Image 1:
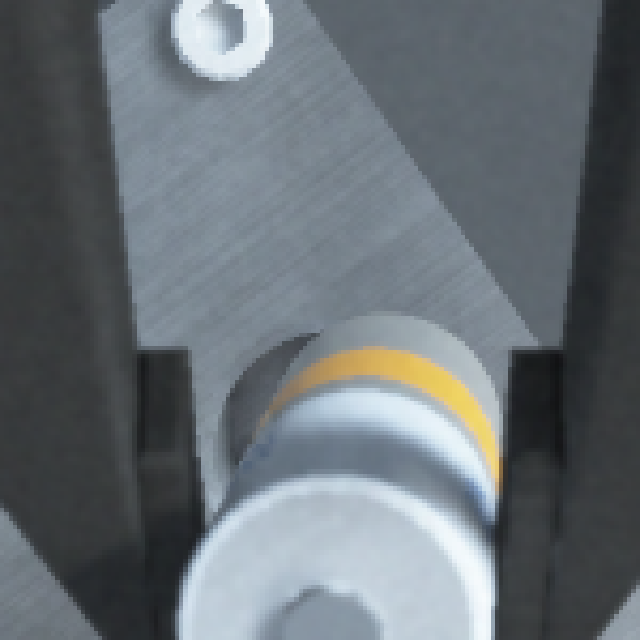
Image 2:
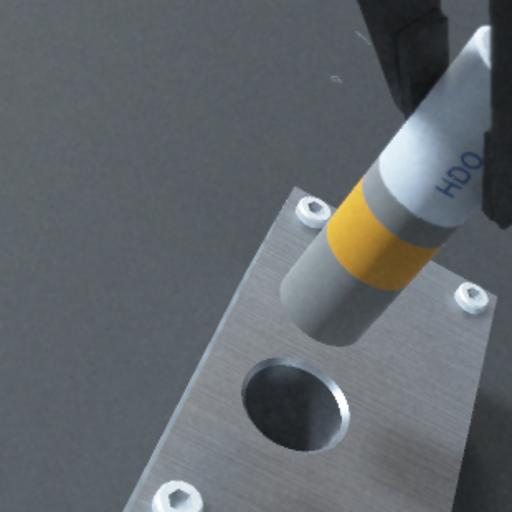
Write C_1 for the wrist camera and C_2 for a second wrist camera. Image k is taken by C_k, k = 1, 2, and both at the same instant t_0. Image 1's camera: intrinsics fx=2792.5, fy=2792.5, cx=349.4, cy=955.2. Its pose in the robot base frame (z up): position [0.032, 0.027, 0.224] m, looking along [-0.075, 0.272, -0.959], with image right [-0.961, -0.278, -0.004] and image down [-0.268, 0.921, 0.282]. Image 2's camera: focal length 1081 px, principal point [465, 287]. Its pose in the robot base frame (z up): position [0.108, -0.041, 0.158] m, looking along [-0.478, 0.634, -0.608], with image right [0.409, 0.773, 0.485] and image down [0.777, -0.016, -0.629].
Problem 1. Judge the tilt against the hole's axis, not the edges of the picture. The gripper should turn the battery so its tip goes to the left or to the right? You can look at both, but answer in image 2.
So the tip goes to the right.
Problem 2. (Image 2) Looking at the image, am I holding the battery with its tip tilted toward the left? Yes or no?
Yes
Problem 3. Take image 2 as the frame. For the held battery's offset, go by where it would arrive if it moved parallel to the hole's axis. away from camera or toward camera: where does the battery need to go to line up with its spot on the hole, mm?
away from camera, 2.0 mm
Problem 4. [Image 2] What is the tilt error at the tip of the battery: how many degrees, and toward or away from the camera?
3° toward the camera
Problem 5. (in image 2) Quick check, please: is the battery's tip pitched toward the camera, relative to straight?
Yes
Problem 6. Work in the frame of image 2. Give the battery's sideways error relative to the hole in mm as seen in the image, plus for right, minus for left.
-4.9 mm
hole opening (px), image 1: [333, 454]
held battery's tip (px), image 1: [386, 429]
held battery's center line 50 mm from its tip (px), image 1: [332, 632]
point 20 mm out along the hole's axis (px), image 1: [330, 488]
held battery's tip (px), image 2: [322, 308]
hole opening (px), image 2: [296, 403]
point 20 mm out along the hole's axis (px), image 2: [348, 329]
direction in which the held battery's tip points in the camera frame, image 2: [-0.57, 0.60, 0.56]
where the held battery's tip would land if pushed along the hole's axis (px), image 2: [265, 394]
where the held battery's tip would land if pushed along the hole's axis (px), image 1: [383, 396]
